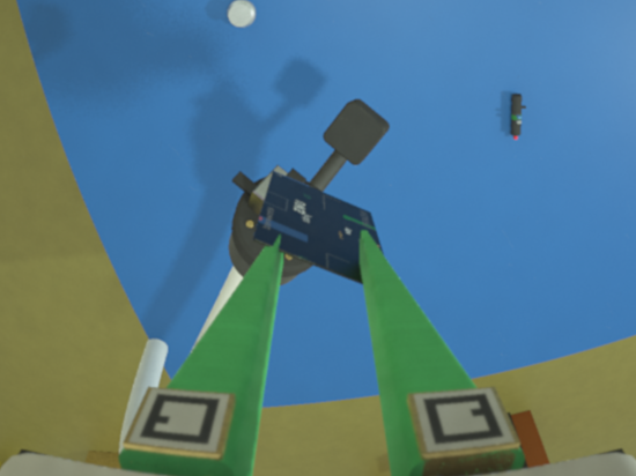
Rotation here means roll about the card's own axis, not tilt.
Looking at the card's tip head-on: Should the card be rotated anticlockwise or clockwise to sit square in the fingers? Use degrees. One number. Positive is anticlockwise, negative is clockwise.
-24
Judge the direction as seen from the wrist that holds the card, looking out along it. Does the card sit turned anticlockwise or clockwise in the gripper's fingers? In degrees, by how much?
24° clockwise
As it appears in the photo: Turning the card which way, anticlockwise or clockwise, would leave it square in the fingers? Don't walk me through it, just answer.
Anticlockwise
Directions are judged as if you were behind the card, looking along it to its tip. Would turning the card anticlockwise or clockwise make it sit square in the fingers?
Anticlockwise
